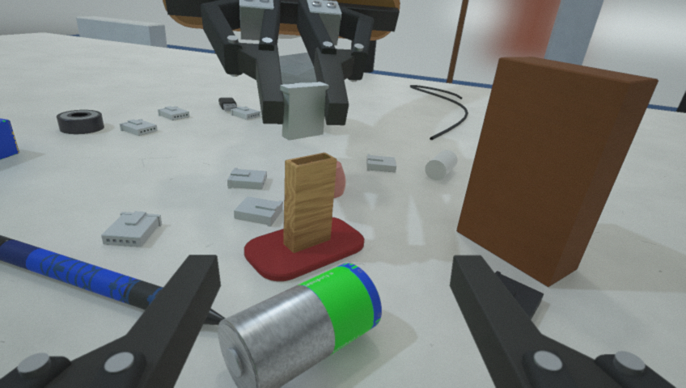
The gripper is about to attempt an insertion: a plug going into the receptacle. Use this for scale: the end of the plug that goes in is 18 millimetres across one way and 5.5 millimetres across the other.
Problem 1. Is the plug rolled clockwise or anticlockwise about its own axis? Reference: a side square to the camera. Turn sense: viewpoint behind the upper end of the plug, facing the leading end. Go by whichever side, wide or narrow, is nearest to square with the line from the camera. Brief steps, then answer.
Across its leading end, its midline runs from (284, 138) to (320, 132)
Square to the camera, that would run from (281, 134) to (324, 136)
So it's rolled about 34° anticlockwise
=> anticlockwise
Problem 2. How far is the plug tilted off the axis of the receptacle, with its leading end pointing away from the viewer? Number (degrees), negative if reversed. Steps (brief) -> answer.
If it were straight, the plug would be seen about 71° from end-on
It's seen about 71° from end-on
Its upper end leans 71 - 71 = 0°
=> 0
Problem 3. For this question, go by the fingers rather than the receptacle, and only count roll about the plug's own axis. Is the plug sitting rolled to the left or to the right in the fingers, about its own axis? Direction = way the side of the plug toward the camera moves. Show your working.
Across its leading end, its midline runs from (284, 138) to (320, 132)
Square in the fingers, that would run from (281, 135) to (323, 136)
So it's rolled about 27° to the right
=> right
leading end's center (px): (303, 135)
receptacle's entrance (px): (311, 158)
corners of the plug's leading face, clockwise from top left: (281, 136), (316, 131), (323, 134), (288, 140)
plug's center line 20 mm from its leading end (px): (304, 88)
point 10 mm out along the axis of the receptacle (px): (312, 137)
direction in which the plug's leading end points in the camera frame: [-0.08, 0.89, 0.45]
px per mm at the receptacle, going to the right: 2.3
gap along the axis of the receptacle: 10.8 mm
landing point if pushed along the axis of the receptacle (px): (302, 159)
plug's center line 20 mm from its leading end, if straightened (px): (304, 88)
